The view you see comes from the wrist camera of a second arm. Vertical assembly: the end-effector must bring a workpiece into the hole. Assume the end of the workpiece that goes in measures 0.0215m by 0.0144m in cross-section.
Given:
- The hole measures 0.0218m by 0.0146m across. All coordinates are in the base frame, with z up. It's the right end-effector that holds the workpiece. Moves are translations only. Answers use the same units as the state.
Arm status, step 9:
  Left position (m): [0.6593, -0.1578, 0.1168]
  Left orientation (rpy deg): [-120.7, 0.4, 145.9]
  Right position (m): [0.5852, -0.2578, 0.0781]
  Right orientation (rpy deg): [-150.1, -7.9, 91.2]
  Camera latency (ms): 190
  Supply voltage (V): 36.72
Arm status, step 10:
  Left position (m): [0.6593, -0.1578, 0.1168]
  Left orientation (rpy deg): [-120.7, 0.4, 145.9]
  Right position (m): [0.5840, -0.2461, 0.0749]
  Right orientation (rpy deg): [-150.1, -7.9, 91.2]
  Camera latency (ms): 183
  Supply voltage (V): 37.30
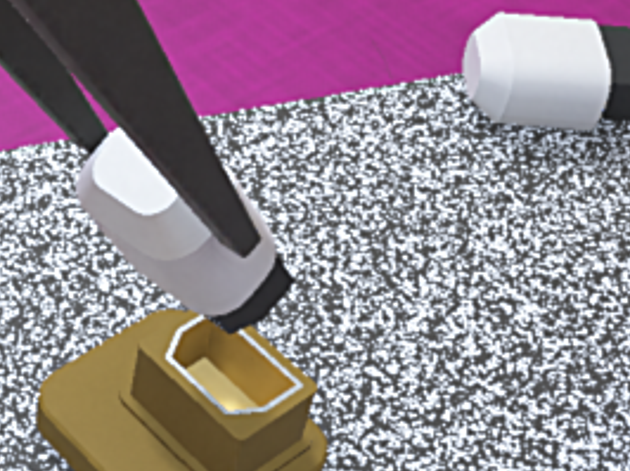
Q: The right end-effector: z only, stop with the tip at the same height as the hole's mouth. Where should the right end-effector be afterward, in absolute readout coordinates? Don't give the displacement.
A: [0.5840, -0.2461, 0.0537]
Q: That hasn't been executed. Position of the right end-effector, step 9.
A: [0.5852, -0.2578, 0.0781]
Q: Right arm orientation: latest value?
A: [-150.1, -7.9, 91.2]
